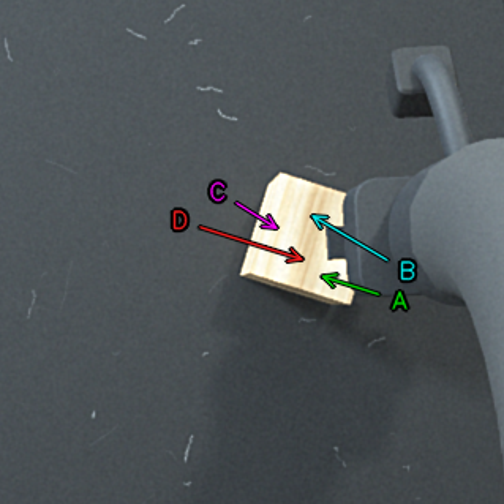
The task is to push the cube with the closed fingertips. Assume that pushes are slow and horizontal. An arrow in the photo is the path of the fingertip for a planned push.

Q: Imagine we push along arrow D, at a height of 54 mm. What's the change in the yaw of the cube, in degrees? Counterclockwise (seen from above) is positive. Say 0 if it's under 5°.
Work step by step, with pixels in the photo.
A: The push goes from [200, 227] to [301, 258].
In the photo, it goes mostly right.
The center of mass is at [307, 241]. Projected to the push's height, it's at [312, 239].
The push's line passes below the center of mass.
Pushing right, below the center of mass, turns it counterclockwise.
Answer: 26
